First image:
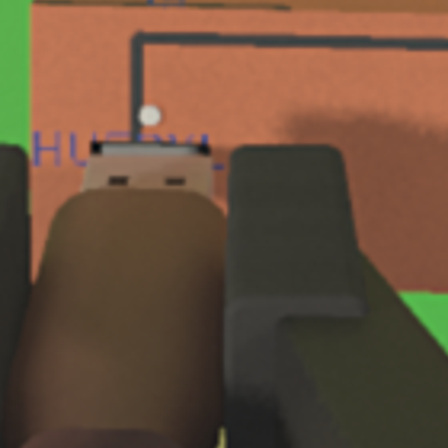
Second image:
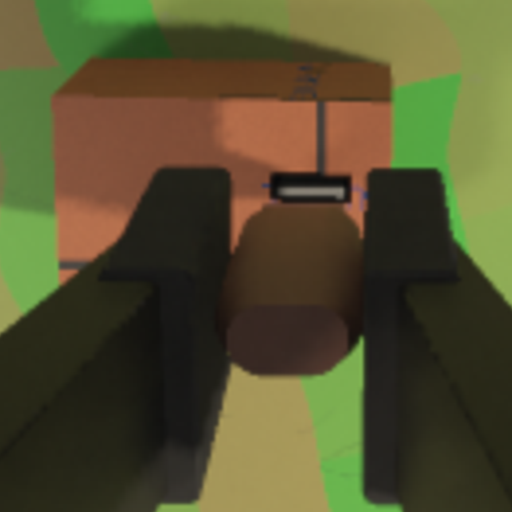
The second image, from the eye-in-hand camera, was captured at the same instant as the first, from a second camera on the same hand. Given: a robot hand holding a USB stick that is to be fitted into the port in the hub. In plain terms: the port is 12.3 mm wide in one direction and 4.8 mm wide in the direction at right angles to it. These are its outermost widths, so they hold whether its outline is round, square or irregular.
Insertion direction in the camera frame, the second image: [0.00, -0.21, 0.98]

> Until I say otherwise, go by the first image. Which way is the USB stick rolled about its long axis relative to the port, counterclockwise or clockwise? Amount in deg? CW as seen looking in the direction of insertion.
1° counterclockwise

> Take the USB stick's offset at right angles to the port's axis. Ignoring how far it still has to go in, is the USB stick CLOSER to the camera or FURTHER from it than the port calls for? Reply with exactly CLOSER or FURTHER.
CLOSER
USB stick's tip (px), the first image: (151, 175)
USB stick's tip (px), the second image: (304, 217)
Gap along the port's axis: 8 mm
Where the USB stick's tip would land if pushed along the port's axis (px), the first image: (155, 147)

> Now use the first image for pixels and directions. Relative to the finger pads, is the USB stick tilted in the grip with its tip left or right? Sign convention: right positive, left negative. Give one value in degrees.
1
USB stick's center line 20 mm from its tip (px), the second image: (298, 260)
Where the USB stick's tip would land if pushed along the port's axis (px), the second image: (307, 198)
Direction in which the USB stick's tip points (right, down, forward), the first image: [0.03, -0.32, 0.95]
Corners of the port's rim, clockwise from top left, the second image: (270, 171), (352, 173), (351, 203), (270, 202)
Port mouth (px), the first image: (149, 163)
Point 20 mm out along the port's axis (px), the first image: (137, 241)
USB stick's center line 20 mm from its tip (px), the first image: (134, 281)
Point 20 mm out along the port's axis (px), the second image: (303, 240)
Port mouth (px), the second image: (311, 187)

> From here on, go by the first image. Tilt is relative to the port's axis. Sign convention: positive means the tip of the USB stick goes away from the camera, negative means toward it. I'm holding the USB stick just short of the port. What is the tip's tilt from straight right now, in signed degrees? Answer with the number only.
-6

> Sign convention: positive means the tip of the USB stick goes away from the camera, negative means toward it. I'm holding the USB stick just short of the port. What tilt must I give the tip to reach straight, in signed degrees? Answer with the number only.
6

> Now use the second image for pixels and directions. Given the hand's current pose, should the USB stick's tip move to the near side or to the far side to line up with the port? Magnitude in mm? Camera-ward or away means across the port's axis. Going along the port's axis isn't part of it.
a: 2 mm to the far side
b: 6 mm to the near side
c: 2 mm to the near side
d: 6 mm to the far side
c
